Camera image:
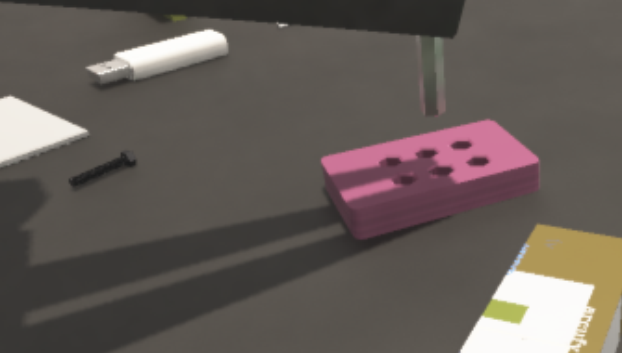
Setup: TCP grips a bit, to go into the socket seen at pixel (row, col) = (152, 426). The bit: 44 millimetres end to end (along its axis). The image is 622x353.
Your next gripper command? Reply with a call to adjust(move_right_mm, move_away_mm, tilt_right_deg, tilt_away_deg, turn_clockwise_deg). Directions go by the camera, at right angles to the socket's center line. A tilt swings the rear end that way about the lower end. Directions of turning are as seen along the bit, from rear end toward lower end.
adjust(-3.1, 9.6, -2, 4, 1)
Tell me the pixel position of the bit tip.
[433, 112]
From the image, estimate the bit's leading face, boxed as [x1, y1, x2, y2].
[423, 107, 443, 116]
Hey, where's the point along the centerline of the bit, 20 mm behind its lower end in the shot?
[429, 42]
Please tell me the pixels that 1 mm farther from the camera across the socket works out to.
1.5
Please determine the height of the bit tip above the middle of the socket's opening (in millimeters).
16.6 mm
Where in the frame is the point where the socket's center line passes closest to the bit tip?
[420, 99]
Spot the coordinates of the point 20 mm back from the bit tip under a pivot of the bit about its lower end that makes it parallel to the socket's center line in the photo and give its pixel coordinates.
[426, 40]
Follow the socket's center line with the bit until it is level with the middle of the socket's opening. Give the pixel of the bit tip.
[438, 166]
